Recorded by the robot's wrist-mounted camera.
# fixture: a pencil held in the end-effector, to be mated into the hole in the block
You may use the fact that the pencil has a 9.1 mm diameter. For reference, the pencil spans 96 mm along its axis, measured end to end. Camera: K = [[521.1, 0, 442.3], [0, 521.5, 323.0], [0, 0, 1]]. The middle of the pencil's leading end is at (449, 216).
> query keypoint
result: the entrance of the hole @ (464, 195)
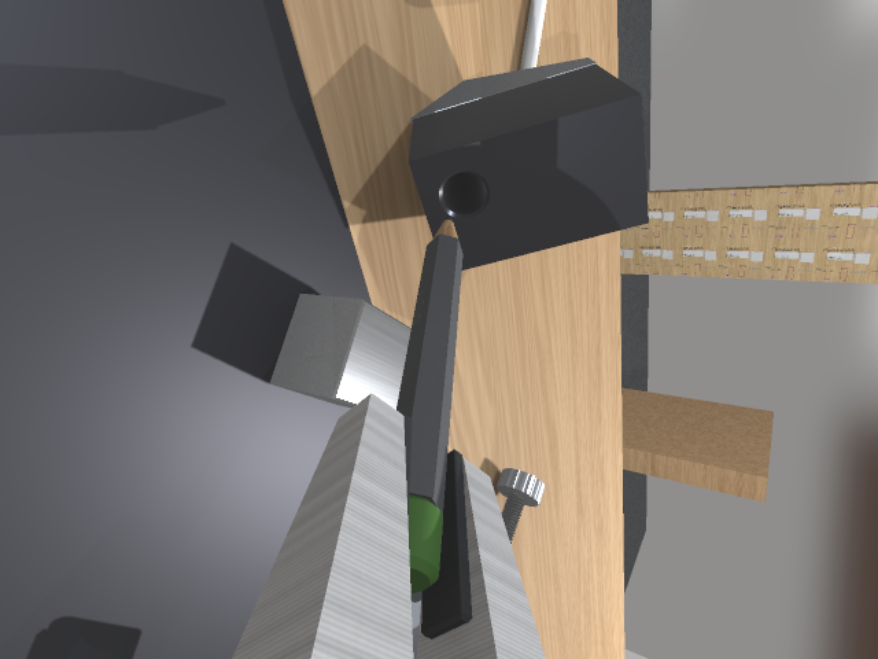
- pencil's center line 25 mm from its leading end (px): (442, 267)
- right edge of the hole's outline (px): (486, 192)
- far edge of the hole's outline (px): (466, 215)
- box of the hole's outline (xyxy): [442, 173, 486, 215]
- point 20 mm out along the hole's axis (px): (468, 223)
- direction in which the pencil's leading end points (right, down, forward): [0.07, -0.62, 0.78]
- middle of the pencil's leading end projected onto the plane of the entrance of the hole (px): (447, 189)
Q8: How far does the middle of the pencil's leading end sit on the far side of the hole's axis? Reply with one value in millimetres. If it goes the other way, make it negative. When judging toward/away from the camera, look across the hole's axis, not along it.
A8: -2.3
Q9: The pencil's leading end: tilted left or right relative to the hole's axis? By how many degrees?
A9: right, 5 degrees
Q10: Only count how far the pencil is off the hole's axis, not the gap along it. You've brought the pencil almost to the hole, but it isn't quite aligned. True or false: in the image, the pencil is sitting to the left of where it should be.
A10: True
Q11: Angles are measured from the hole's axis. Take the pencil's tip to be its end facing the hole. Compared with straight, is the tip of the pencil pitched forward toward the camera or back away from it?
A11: The tip is pitched forward toward the camera.
